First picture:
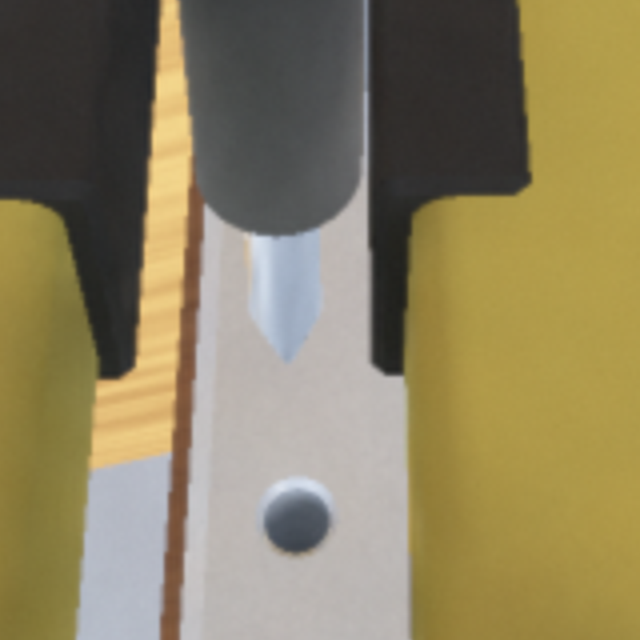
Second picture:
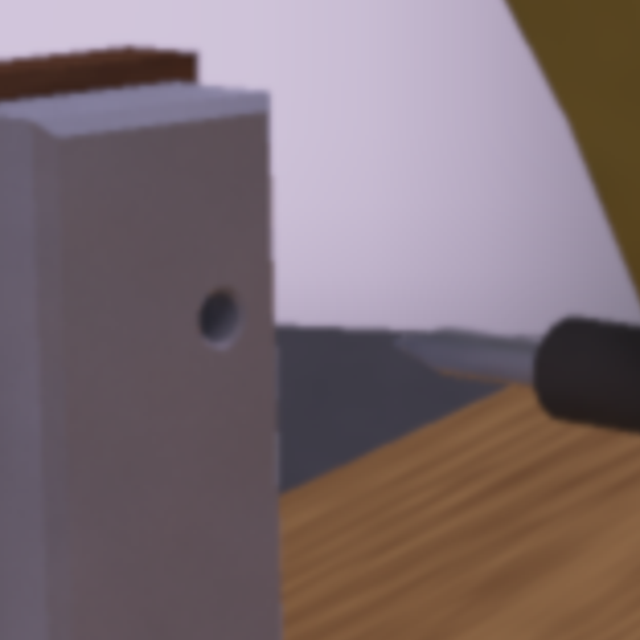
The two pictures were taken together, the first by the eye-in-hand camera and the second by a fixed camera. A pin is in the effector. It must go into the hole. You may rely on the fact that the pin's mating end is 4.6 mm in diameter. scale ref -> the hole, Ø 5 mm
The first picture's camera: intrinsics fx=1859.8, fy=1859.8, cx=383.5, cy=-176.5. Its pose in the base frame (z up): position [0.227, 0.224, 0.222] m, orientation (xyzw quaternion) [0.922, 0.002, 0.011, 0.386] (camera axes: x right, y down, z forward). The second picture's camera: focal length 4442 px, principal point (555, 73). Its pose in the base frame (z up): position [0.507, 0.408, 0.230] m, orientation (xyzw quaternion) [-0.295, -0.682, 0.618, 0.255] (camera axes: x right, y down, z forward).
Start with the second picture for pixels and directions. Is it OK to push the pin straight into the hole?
Yes. It's lined up and straight, so slide it straight in.
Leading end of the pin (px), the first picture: (288, 358)
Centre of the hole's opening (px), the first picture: (296, 517)
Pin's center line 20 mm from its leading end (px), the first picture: (280, 188)
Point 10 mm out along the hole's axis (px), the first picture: (293, 456)
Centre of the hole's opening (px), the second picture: (222, 318)
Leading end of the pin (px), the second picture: (397, 342)
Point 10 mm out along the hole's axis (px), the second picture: (291, 328)
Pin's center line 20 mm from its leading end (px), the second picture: (550, 366)
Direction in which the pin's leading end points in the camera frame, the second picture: [-0.72, -0.07, 0.69]
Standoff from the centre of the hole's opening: 24.5 mm
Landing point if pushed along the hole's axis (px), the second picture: (222, 316)
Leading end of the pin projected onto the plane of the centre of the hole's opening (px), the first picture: (296, 519)
